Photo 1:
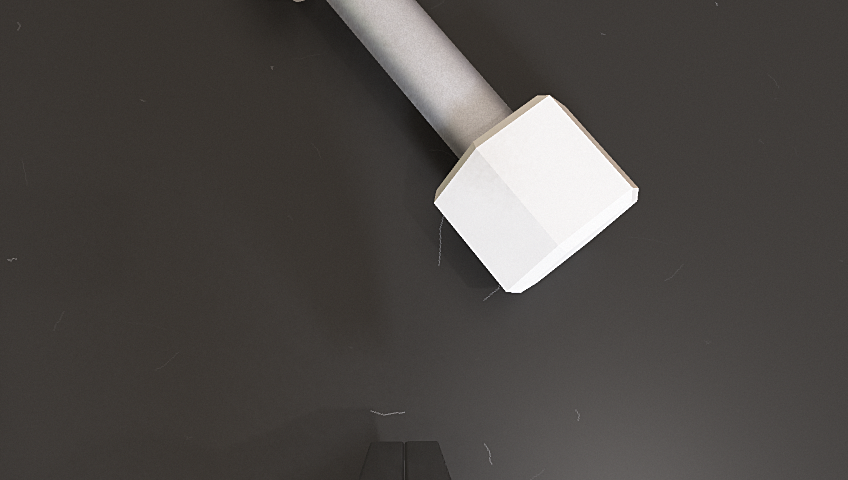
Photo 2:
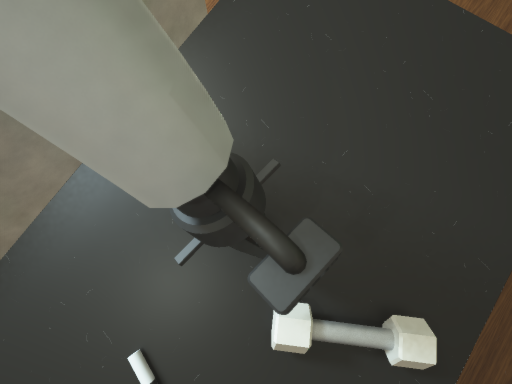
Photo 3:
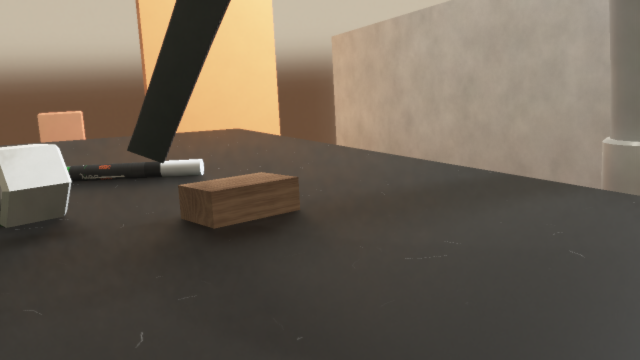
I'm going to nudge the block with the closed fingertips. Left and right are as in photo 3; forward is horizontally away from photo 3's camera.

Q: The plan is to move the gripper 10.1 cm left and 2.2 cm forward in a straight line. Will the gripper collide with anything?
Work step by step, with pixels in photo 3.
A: Path of the gripper's tip: (146, 155) to (5, 160)
Height above the table: 4.2 cm to 4.2 cm
After 6.8 cm, a finger hits the dumbbell at (39, 151).
Answer: Yes.
